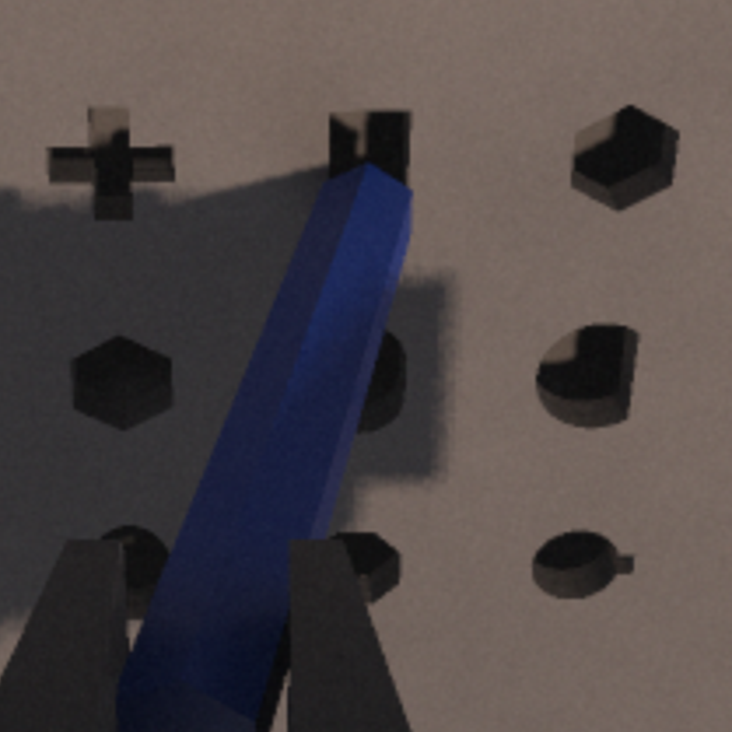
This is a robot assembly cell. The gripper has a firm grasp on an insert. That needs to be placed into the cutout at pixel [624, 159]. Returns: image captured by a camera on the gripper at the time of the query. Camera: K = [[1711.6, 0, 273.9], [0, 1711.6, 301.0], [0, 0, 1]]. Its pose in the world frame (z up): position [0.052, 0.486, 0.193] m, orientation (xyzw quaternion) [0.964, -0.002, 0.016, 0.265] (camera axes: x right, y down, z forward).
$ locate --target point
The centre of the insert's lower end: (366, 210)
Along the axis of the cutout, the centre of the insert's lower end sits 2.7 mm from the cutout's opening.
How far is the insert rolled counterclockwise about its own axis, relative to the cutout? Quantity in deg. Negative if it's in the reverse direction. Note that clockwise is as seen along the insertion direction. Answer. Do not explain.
0
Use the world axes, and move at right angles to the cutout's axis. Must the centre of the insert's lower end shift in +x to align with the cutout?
yes
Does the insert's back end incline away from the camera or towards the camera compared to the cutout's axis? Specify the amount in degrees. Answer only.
7° towards
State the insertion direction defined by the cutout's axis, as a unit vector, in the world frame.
[0.00, 0.00, -1.00]
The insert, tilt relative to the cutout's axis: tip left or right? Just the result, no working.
right
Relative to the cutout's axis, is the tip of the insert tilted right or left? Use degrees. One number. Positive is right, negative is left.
11
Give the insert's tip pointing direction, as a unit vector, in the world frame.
[0.22, -0.04, -0.97]
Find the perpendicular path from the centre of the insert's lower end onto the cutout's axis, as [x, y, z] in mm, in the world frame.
[25.6, 3.9, 0.0]
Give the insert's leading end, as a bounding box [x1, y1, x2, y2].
[321, 165, 412, 254]
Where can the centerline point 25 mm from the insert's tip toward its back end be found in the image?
(324, 333)
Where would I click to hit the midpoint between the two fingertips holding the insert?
(208, 626)
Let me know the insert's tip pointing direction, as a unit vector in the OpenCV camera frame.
[0.19, -0.47, 0.86]
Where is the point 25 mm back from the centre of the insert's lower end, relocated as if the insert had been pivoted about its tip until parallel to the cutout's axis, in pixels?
(389, 346)
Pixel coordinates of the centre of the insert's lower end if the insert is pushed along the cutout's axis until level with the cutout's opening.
(364, 197)
